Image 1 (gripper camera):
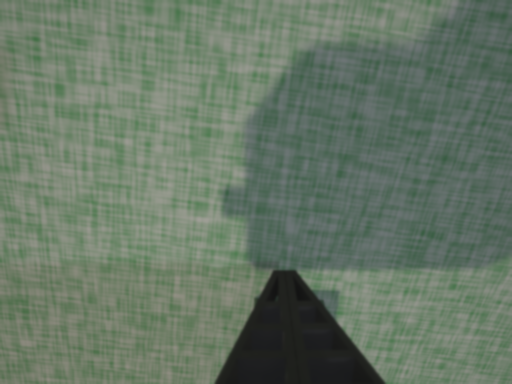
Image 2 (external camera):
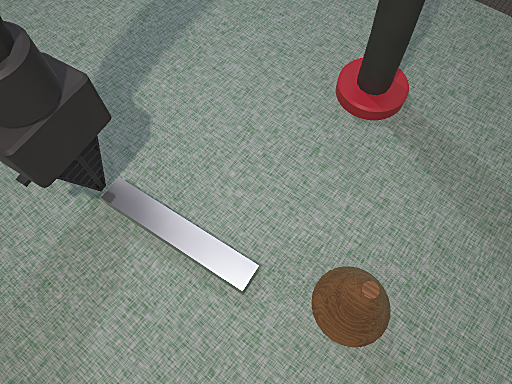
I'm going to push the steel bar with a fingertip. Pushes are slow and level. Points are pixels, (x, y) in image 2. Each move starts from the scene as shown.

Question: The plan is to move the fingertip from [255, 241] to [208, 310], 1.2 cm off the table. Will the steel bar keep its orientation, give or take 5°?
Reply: No.

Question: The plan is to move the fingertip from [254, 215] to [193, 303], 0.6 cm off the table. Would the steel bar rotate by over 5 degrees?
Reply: Yes

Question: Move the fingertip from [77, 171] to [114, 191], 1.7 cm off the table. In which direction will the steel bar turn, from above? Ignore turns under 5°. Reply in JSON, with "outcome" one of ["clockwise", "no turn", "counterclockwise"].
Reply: {"outcome": "no turn"}

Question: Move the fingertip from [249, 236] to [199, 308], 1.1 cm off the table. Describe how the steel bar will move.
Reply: It slides, and turns clockwise by about 35° (seen from above).

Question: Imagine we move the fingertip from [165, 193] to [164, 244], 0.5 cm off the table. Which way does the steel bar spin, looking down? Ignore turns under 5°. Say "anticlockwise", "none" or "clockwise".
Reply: anticlockwise

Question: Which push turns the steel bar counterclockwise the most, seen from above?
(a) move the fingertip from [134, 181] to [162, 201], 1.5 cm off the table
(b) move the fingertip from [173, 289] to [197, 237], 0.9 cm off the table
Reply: (b)

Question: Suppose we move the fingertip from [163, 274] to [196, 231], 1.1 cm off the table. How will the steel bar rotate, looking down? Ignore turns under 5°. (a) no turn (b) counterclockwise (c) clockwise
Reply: b

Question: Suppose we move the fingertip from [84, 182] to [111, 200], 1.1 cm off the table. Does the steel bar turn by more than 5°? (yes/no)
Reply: no

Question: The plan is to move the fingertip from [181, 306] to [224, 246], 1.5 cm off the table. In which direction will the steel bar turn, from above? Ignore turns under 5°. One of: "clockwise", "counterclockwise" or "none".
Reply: counterclockwise

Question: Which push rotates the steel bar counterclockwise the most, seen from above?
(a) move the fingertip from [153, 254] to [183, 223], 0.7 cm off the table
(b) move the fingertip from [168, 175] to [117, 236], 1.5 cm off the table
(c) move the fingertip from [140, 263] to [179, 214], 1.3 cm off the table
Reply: (b)
